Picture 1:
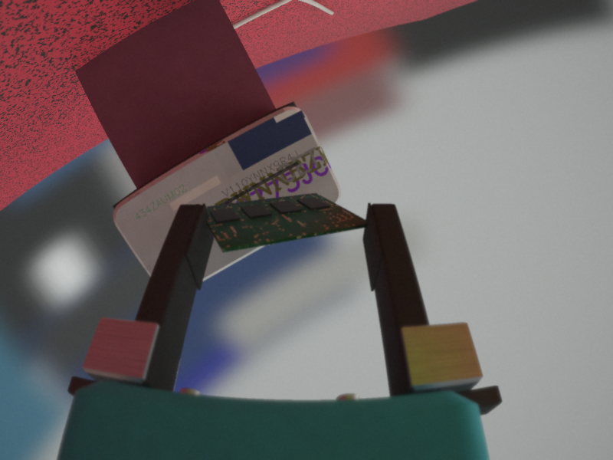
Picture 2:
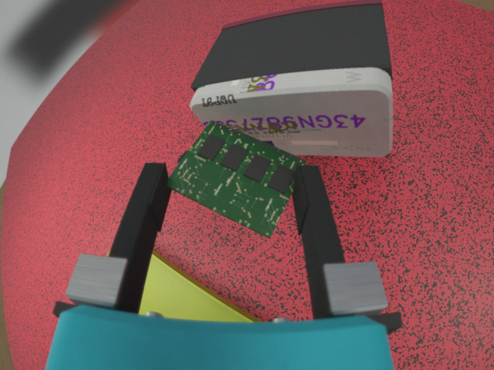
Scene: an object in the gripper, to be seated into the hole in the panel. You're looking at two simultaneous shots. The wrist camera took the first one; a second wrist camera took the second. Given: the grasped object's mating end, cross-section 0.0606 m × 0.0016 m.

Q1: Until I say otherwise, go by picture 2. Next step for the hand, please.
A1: Swing the object's back end 12.1 deg right and 4.4 deg away from the camera, pivoting on its leading end. Turn it 25.7 deg counterclockwise, as seen from its back end. Shift the object 6.3 mm right and 3.0 mm away from the camera. Then guide it straight in.
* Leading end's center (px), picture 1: [260, 200]
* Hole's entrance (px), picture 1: [246, 191]
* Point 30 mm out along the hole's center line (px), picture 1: [252, 202]
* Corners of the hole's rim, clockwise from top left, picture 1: [195, 218], [296, 161], [297, 165], [197, 221]
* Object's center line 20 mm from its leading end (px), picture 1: [275, 213]
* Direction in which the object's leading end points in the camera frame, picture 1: [-0.44, -0.34, 0.83]
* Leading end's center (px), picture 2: [257, 139]
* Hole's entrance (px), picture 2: [271, 130]
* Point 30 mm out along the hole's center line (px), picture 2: [259, 175]
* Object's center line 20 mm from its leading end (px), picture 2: [241, 166]
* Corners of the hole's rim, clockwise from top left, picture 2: [228, 131], [319, 128], [320, 131], [229, 133]
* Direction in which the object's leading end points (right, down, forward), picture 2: [0.45, -0.79, 0.42]
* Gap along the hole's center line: 10.3 mm
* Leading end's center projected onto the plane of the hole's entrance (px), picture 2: [261, 125]
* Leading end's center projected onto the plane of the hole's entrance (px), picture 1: [258, 197]
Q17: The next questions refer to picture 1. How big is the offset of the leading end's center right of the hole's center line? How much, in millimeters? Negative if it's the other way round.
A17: 6.1
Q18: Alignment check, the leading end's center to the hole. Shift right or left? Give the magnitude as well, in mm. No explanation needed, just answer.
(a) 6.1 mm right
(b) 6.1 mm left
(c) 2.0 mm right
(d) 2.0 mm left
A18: b
